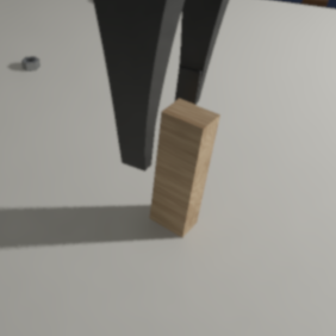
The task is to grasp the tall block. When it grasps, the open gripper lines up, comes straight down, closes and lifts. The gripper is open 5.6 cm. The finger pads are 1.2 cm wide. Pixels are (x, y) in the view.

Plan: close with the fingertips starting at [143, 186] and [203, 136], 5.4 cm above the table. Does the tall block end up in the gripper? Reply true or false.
true
